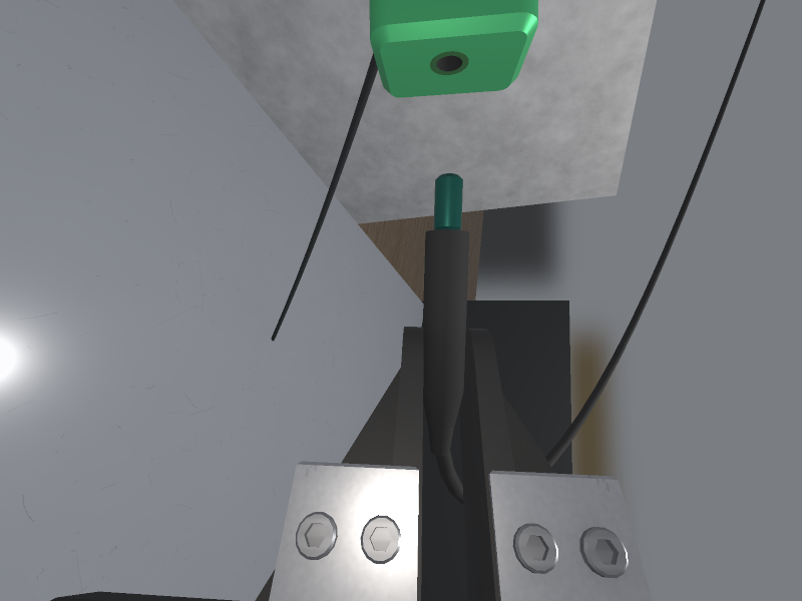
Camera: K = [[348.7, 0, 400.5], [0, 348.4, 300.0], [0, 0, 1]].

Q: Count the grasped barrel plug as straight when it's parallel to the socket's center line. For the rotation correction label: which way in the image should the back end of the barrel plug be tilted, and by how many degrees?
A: Right, 2°

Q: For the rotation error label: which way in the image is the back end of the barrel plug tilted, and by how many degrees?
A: Left, 2°

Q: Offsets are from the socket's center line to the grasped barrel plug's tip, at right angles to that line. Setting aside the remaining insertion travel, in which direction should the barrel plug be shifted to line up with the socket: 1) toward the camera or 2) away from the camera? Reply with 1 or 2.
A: 2

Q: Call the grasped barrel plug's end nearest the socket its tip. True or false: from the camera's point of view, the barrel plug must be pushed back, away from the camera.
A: True
